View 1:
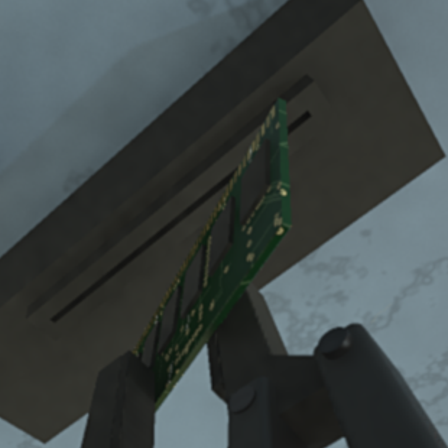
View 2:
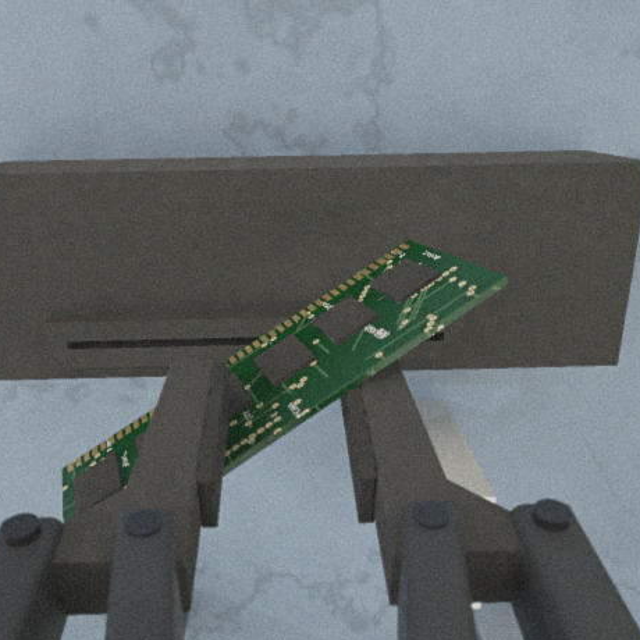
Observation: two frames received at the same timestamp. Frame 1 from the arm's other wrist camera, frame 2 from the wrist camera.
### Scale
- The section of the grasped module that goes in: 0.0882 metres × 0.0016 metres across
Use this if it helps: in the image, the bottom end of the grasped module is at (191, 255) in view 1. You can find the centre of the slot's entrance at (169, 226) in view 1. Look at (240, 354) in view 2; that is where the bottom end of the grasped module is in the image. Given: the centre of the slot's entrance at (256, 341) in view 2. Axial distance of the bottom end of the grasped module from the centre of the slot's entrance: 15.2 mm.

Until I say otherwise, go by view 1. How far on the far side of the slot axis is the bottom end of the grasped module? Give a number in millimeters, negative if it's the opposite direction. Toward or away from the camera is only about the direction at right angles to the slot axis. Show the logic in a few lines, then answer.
View 1: leading end at (191, 255), slot at (169, 226)
View 2: leading end at (240, 354), slot at (256, 341)
Let g be the gap along the axis, d the offset away from view 1's camera, and s the offset to the right in view 1
s ≈ 3.6 mm
In view 1 it looks 7.9 mm out along the axis: 0.48 g + 0.88 d - 0.02 s = 7.9
In view 2 it looks 3.1 mm out along the axis: 0.33 g - 0.88 d - 0.33 s = 3.1
Solving: g = 15.1 mm, d = 0.8 mm
Answer: 0.8
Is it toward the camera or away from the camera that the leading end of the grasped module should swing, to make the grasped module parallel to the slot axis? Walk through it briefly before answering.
Leading end at (191, 255)
30 mm back along its center line: (179, 351)
If it were straight, that would be at (211, 331)
The difference has a component of 15.5 px away from the camera
At about 3.7 px/mm, that's 15.5 / 3.7 = 4.2 mm
Its rear end leans asin(4.2 / 30) = 8° that way, so its leading end points toward the camera
Answer: away
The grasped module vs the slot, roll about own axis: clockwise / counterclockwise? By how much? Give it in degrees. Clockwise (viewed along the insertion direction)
counterclockwise, 28°
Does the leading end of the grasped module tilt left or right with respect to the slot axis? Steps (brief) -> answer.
Leading end at (191, 255)
30 mm back along its center line: (179, 351)
If it were straight, that would be at (211, 331)
The difference has a component of 35.9 px left
At about 4.84 px/mm, that's 35.9 / 4.84 = 7.4 mm
Its rear end leans asin(7.4 / 30) = 14° that way, so its leading end points right
Answer: right
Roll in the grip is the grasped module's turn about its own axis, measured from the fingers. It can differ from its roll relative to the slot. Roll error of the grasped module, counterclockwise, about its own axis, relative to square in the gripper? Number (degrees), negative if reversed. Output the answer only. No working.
28
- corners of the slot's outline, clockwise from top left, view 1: (54, 315), (301, 115), (305, 121), (59, 319)
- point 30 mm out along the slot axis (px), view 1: (183, 290)
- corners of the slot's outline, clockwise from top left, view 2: (74, 341), (436, 332), (436, 340), (75, 349)
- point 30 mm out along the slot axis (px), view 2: (251, 391)
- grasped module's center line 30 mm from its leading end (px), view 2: (281, 407)
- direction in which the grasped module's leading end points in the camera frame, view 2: [-0.31, -0.34, 0.89]
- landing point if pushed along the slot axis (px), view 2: (243, 331)
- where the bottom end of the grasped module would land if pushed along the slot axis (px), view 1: (183, 225)
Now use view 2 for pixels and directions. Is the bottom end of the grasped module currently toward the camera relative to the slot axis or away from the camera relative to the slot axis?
toward
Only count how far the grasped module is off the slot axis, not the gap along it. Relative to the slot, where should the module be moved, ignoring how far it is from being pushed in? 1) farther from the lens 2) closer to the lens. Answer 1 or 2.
1
